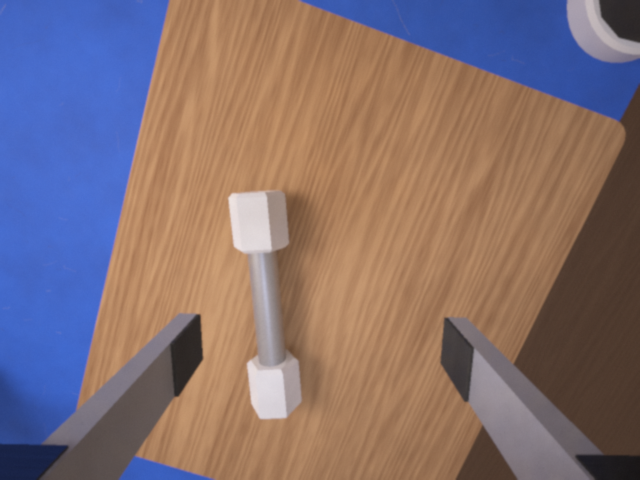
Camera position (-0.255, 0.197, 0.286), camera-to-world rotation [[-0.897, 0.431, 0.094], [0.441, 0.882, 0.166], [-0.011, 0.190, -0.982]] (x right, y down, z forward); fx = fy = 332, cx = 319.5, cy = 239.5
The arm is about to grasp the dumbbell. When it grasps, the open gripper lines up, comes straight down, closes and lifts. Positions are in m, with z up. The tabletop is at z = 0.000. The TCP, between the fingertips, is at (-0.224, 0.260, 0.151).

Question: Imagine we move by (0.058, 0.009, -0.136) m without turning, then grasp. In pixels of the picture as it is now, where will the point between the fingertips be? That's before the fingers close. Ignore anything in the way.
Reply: (267, 299)

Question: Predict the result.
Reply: It's held firmly, and lifts cleanly.

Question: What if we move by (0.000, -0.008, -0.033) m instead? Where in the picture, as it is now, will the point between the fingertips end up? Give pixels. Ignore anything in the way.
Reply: (315, 297)

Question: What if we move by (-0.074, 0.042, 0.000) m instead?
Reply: (513, 350)
